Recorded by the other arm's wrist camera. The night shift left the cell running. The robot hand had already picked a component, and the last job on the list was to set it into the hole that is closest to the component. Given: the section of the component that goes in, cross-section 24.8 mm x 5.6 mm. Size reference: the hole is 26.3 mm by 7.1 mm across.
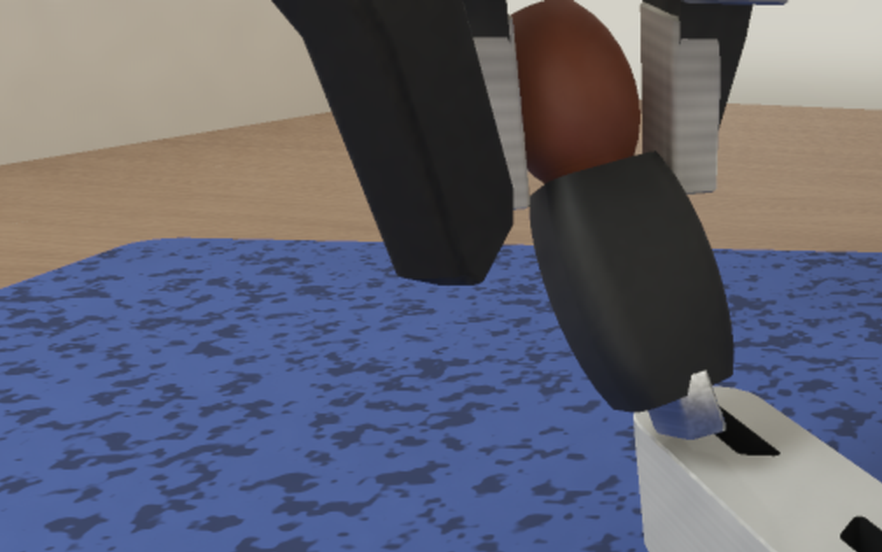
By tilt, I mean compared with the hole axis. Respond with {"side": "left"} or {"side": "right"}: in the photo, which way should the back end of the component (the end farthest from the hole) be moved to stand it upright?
{"side": "right"}
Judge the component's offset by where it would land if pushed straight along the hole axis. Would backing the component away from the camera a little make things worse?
No
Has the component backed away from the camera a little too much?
No
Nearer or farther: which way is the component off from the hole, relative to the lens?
Nearer
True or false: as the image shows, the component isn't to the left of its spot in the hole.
False
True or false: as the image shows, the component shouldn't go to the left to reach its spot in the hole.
True
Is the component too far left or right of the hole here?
left
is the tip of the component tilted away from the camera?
no
